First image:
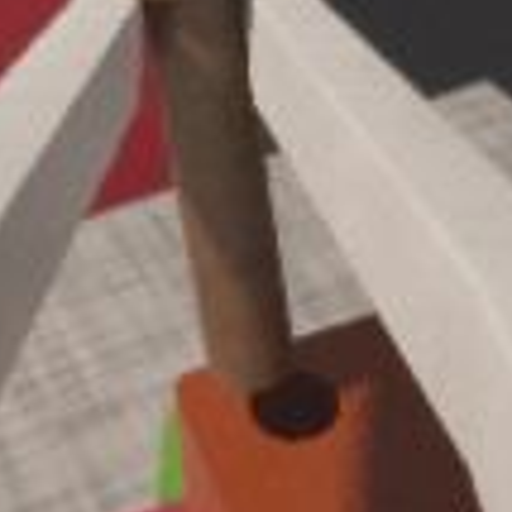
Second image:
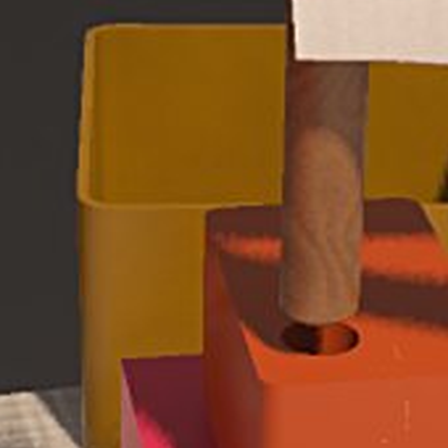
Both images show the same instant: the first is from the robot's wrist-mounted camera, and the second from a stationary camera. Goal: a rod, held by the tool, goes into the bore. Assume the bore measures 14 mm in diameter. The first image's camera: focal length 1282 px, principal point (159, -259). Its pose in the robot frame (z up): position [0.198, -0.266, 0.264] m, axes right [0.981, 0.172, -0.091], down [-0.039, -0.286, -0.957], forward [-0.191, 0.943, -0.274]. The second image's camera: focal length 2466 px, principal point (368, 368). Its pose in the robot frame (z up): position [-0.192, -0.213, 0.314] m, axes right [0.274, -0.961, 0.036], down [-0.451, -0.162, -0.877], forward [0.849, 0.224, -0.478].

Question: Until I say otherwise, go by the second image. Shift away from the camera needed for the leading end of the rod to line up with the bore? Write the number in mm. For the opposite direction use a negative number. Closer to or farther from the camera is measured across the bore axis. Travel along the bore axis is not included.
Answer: 5.9

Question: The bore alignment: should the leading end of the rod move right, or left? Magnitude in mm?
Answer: right, 0.4 mm

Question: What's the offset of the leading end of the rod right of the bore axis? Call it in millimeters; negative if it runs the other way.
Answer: -0.4

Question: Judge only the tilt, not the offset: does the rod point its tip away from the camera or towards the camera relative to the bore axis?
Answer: away

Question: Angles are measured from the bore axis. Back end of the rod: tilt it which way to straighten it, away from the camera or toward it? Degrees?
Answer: Away from the camera, 4°

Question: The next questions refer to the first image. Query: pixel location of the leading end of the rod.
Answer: (252, 363)

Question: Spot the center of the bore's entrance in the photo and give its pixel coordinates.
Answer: (294, 405)

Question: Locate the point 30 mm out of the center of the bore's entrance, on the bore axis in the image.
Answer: (281, 238)

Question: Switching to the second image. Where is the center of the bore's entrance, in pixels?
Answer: (320, 337)

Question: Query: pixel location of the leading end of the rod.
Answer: (318, 310)

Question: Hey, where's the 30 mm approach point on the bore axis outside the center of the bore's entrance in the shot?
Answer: (325, 181)

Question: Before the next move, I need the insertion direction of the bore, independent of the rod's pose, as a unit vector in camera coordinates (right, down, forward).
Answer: [-0.04, 0.88, 0.48]

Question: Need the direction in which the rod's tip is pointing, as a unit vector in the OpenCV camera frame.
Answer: [-0.04, 0.84, 0.53]

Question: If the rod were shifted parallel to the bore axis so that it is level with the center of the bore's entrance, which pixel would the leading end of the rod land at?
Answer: (317, 353)

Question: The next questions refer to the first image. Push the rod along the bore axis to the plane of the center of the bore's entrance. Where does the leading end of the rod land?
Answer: (256, 409)

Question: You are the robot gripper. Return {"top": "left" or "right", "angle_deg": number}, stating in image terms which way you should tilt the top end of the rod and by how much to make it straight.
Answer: {"top": "right", "angle_deg": 4}
